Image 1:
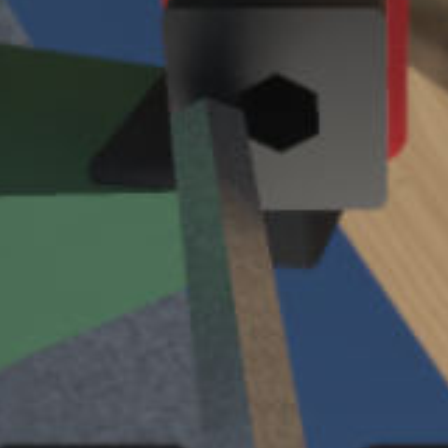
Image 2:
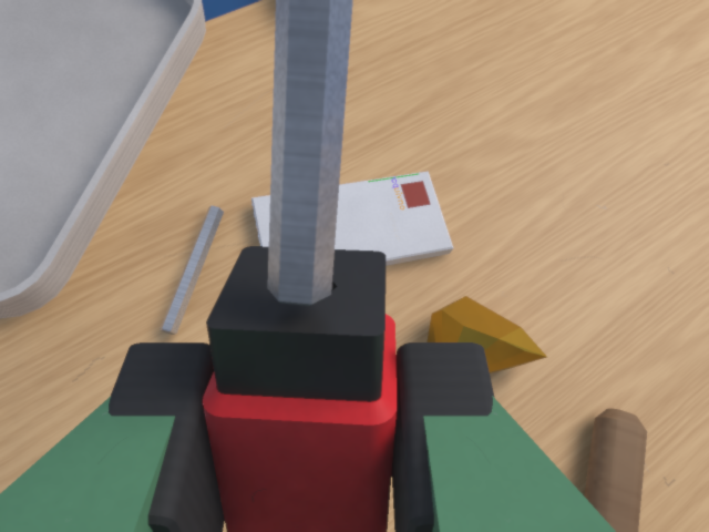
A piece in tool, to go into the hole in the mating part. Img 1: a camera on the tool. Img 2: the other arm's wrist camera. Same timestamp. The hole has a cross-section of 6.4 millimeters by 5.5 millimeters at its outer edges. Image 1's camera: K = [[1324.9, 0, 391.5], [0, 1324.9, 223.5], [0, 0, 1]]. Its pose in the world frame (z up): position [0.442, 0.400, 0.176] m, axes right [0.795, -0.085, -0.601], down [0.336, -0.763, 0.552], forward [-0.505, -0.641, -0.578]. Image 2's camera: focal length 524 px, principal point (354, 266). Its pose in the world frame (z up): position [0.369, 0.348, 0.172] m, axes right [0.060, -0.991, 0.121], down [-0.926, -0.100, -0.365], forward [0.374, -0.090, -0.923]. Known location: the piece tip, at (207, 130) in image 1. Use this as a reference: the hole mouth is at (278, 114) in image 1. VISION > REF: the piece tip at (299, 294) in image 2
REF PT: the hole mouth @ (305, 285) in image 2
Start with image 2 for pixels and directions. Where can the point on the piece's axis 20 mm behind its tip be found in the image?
(311, 54)
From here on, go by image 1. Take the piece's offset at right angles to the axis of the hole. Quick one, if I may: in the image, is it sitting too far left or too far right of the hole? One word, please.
left
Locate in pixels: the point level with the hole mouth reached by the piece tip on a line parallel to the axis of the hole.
(211, 116)
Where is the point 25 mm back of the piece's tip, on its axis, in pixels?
(243, 379)
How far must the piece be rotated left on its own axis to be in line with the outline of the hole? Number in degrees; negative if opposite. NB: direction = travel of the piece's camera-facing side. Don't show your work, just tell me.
0
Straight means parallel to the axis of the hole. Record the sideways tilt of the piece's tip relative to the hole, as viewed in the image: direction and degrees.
Left, 11°
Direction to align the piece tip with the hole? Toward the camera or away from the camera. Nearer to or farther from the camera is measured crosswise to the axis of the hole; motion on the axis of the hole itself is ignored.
Toward
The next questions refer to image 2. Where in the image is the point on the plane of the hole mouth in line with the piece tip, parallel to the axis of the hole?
(300, 313)
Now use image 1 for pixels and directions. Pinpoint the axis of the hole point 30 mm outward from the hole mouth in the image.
(234, 398)
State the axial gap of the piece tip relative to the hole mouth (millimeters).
2 mm
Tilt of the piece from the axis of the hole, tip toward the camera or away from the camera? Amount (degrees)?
Toward, 1°
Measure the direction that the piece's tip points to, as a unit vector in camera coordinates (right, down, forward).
[-0.18, -0.59, 0.79]
